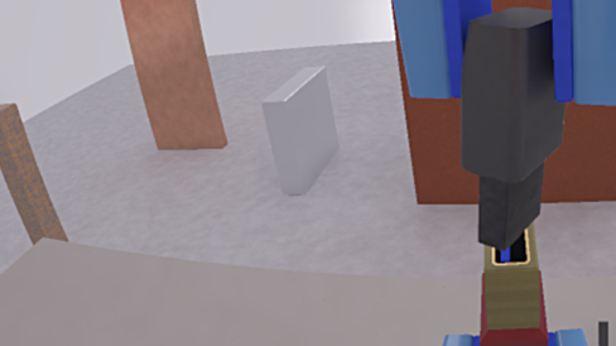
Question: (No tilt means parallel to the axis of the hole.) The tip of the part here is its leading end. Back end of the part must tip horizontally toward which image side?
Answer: Left
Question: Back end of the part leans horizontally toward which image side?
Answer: Right
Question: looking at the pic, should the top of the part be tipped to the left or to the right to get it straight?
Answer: left
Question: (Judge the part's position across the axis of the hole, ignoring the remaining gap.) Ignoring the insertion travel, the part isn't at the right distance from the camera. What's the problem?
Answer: It's too close to the camera.
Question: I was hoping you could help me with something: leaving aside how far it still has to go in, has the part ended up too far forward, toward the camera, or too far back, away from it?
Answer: forward
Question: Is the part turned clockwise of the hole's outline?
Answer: Yes.
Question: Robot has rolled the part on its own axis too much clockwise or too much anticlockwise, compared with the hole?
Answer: clockwise
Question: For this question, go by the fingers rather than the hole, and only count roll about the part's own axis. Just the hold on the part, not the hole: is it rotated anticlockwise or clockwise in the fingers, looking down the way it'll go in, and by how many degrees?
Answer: Clockwise, 13°
